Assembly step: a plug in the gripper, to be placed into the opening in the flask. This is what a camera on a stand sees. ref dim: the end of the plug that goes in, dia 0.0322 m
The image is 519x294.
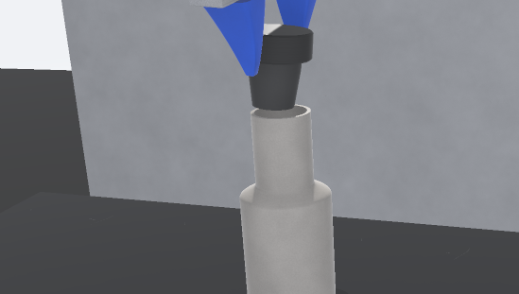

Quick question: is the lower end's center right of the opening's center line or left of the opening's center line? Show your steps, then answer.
Lower end at (273, 105), opening at (280, 111)
Gap along the axis ≈ 3.4 mm
Pushed straight in, it lands at (273, 110)
Its miss has a component of 6.8 px left
Scale that way ≈ 1.64 px/mm
Offset = 6.8 / 1.64 = 4.1 mm
Answer: left
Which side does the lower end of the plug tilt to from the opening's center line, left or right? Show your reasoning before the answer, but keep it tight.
Lower end at (273, 105)
30 mm back along its center line: (274, 56)
If it were straight, that would be at (270, 56)
The difference has a component of 4.6 px right
At about 1.68 px/mm, that's 4.6 / 1.68 = 2.7 mm
Its top leans asin(2.7 / 30) = 5° that way, so its lower end points left
Answer: left
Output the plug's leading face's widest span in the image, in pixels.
42 px
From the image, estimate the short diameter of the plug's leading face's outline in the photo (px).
10 px
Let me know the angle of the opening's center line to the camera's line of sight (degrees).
76°
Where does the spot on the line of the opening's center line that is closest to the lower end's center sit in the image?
(280, 105)
